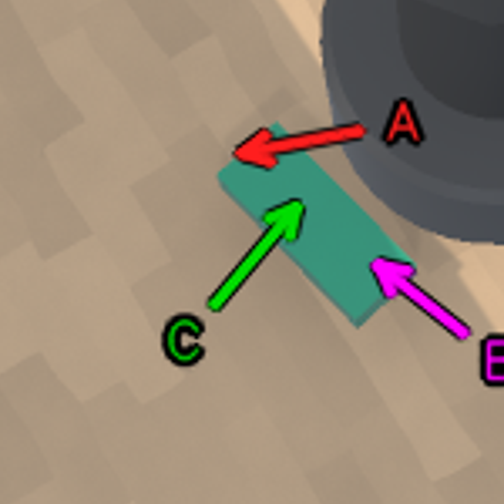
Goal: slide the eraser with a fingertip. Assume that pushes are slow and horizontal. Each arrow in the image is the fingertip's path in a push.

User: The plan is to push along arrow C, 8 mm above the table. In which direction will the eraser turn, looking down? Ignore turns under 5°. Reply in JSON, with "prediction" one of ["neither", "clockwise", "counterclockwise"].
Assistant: {"prediction": "clockwise"}
